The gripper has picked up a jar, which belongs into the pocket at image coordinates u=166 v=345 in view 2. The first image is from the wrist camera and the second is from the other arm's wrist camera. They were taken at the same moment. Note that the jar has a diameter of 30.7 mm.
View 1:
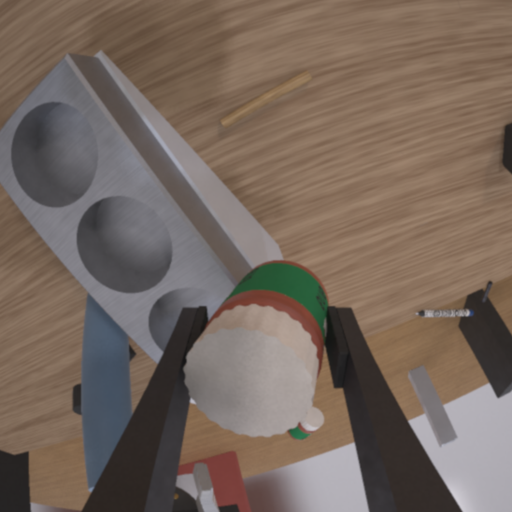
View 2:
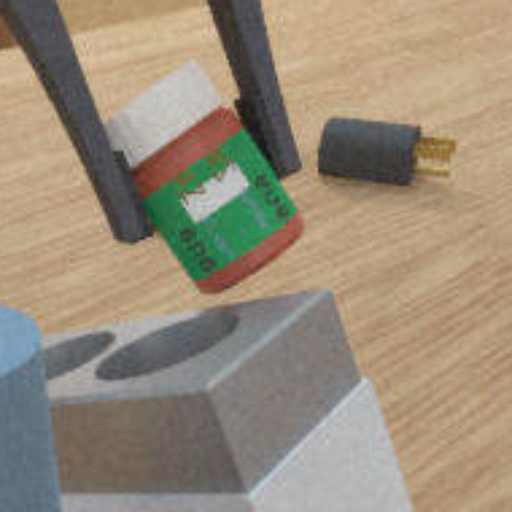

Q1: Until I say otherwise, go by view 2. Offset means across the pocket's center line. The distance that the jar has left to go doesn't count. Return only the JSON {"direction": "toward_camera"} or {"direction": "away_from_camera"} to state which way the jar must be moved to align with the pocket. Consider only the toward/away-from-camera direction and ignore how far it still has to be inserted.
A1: {"direction": "toward_camera"}
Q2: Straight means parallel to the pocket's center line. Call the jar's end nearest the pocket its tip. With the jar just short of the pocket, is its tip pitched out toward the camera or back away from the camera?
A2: Out toward the camera
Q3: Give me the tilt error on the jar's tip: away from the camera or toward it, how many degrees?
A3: Toward the camera, 5.2°
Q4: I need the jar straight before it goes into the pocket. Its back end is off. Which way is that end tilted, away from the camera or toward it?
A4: Away from the camera.
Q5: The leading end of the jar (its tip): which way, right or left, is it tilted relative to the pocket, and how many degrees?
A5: Right, 13.8°
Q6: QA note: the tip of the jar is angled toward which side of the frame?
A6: Right
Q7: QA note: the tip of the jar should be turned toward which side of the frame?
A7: Left
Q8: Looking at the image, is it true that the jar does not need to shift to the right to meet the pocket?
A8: Yes
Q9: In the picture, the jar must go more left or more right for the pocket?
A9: More left
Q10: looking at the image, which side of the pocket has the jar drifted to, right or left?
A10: right
